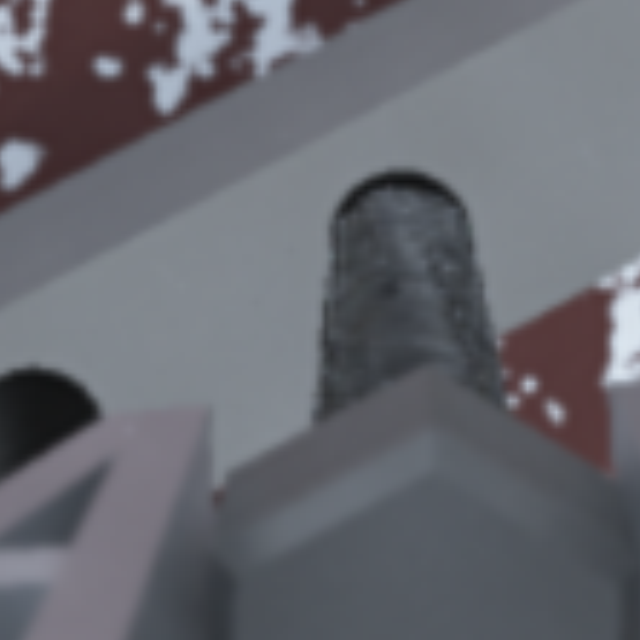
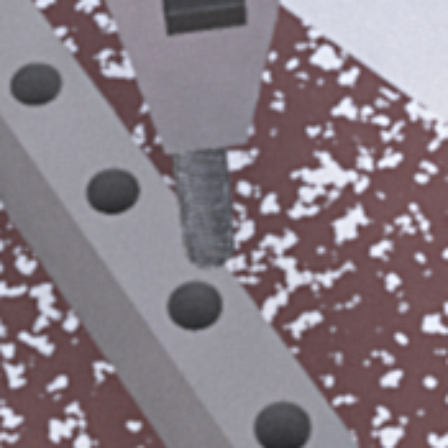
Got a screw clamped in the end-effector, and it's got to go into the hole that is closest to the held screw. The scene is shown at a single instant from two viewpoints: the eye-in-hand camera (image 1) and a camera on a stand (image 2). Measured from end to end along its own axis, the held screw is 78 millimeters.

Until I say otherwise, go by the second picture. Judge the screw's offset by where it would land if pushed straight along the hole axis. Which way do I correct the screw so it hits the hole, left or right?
left
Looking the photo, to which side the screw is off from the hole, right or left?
Right
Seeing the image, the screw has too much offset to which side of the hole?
The right
